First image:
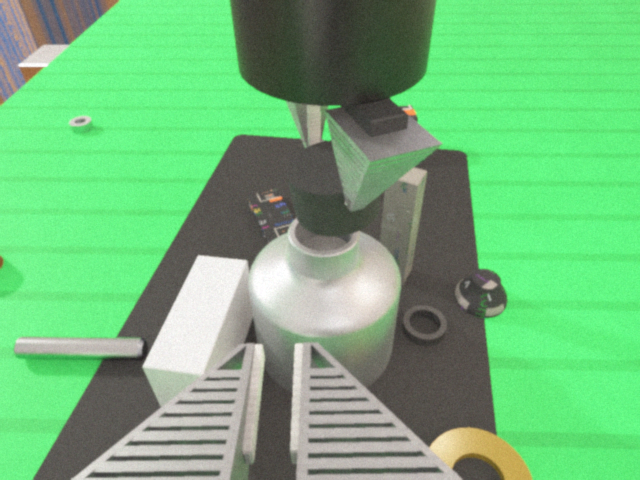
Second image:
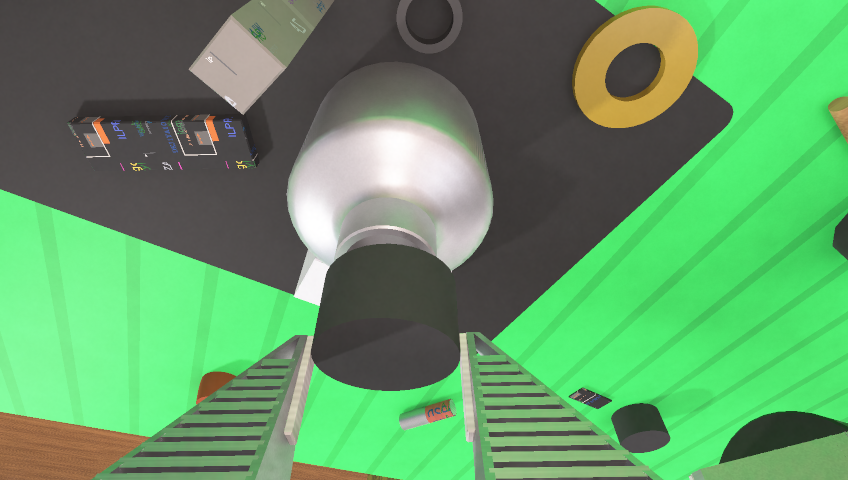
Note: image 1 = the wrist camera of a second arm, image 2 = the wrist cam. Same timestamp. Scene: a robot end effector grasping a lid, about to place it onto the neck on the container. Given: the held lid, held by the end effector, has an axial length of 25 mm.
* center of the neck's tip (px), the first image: (323, 230)
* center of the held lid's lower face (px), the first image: (337, 207)
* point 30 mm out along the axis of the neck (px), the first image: (323, 182)
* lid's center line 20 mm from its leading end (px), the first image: (332, 174)
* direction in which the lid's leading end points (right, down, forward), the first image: [0.13, 0.71, 0.69]
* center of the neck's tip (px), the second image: (385, 267)
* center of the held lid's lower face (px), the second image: (390, 287)
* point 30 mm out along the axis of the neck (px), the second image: (379, 336)
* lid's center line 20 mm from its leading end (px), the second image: (387, 343)
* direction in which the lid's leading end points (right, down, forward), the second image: [0.00, -0.73, 0.69]
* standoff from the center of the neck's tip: 15.5 mm
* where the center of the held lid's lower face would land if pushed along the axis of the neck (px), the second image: (393, 254)
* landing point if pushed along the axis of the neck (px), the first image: (337, 231)

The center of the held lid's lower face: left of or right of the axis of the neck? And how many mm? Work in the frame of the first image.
right, 6.7 mm

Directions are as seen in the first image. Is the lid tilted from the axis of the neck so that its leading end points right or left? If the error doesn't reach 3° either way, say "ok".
right

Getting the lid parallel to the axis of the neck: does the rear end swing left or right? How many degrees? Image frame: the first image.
right, 7°

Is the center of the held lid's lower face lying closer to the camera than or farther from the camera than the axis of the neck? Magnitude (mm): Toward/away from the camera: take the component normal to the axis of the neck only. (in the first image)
closer, 0.4 mm

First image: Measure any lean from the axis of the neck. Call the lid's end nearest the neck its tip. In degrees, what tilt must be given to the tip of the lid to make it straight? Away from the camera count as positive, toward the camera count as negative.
-2°

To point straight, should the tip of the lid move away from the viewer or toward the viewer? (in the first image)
toward
